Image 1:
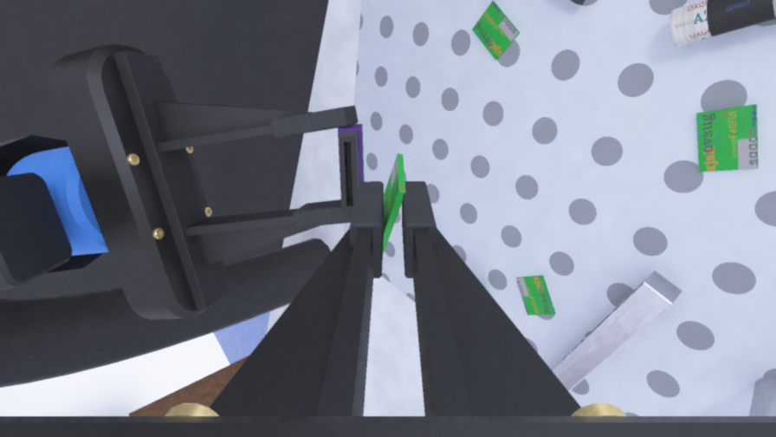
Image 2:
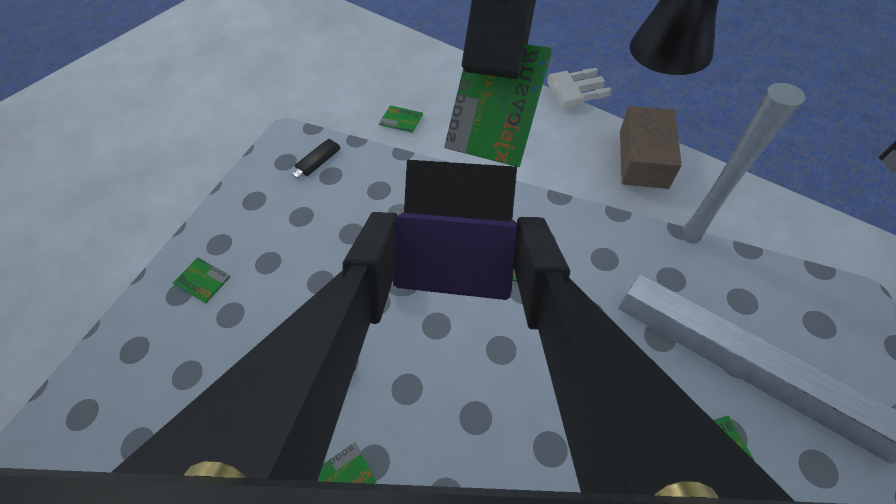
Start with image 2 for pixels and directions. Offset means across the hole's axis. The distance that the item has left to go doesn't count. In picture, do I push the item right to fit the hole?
No

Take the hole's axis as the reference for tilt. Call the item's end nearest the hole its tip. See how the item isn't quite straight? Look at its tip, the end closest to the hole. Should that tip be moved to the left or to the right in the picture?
Right

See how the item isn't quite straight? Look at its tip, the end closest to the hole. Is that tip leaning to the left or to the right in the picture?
Left

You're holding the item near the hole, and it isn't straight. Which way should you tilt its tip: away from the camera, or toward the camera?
toward

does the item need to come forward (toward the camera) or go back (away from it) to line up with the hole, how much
forward, 15 mm

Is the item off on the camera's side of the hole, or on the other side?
the other side

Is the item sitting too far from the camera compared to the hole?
Yes
